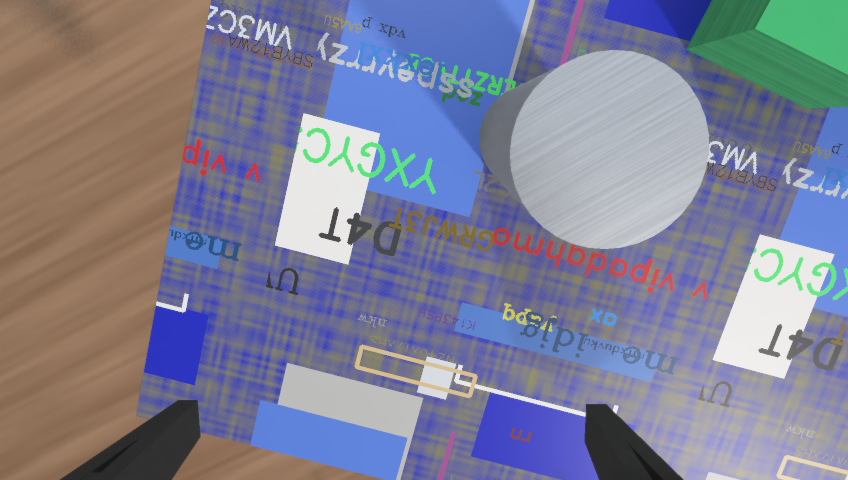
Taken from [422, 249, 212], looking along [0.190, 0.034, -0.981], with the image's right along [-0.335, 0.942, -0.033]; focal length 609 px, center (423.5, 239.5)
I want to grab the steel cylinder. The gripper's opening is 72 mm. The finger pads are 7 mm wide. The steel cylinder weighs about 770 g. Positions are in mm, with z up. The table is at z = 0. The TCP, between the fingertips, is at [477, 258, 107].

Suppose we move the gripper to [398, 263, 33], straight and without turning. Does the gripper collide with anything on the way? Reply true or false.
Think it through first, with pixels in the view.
Path of the gripper's tip: [390, 420] to [522, 58]
Height above the table: 107 mm to 33 mm
After 43 mm, a finger hits the steel cylinder at [654, 234].
Answer: true

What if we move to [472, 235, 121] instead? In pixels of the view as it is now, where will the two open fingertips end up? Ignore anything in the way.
[38, 389] and [481, 393]

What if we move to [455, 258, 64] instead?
[289, 263] and [579, 263]

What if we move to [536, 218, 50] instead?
[95, 455] and [336, 458]
